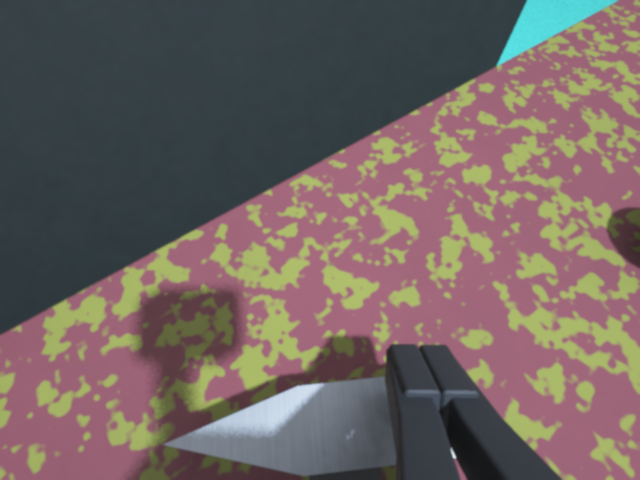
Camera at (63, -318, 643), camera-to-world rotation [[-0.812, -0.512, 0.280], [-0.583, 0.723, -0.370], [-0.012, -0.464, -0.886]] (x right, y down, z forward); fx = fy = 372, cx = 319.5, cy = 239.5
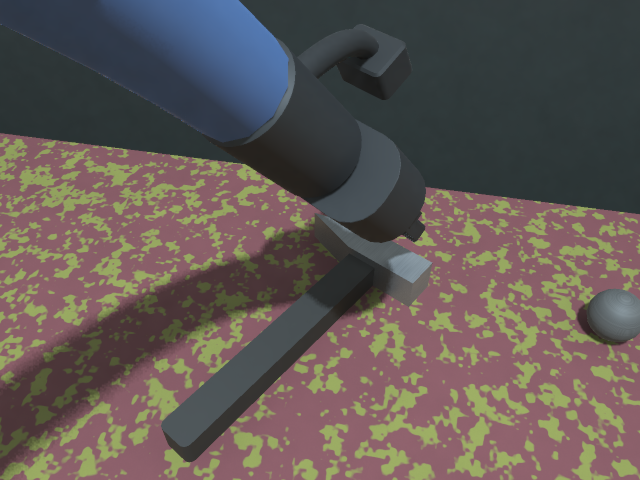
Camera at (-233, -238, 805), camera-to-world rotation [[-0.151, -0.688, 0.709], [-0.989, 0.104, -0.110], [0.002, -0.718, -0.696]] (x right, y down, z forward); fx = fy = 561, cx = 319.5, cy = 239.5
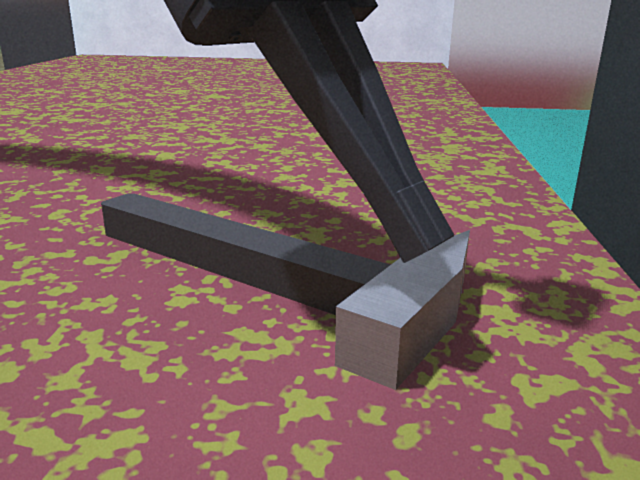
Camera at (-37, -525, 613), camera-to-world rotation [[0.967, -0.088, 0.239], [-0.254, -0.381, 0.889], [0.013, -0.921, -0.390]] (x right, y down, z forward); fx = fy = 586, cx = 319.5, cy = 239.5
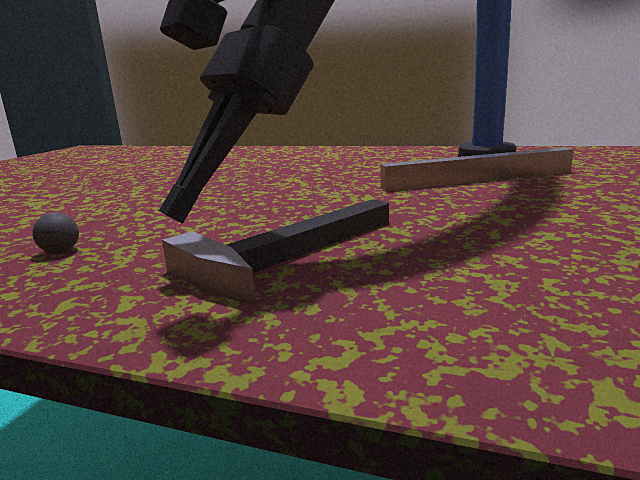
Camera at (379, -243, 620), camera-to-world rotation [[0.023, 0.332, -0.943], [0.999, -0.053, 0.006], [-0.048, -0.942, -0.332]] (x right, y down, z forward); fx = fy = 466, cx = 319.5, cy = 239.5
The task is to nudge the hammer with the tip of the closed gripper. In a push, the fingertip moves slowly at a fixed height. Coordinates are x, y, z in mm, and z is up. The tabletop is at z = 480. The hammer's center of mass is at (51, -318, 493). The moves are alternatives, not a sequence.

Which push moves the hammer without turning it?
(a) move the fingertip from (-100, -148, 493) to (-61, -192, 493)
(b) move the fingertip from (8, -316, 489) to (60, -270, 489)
(a)

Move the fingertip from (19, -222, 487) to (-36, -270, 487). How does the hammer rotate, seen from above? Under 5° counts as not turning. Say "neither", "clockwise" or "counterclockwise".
counterclockwise

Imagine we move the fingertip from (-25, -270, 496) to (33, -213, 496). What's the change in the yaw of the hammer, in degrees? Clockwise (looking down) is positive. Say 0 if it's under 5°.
38
